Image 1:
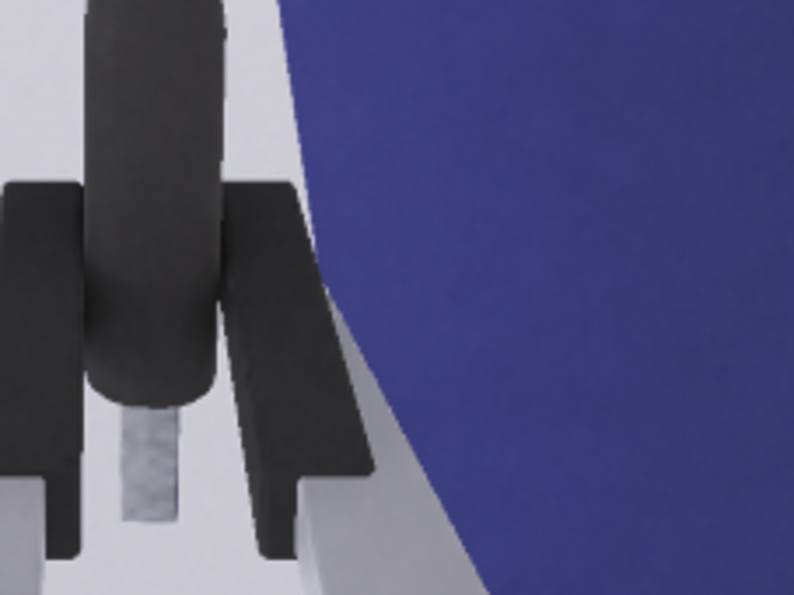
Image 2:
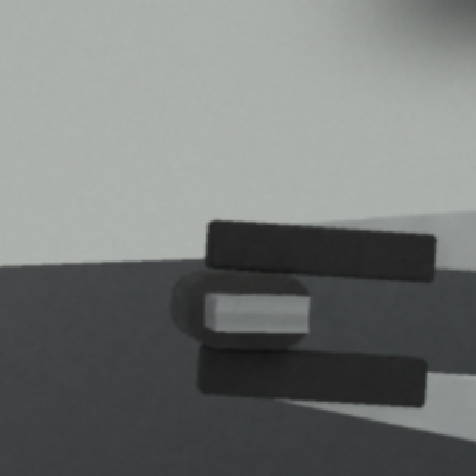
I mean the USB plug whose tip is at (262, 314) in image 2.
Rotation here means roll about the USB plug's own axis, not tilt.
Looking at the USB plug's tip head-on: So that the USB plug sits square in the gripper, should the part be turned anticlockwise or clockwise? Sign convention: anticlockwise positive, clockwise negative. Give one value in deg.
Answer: -2.6
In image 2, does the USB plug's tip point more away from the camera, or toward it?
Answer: Toward
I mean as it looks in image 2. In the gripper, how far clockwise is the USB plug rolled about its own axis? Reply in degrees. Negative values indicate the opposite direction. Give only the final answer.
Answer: -2.6
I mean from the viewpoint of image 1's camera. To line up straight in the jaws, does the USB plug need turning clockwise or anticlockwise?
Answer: Anticlockwise
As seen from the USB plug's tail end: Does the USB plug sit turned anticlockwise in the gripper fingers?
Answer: No
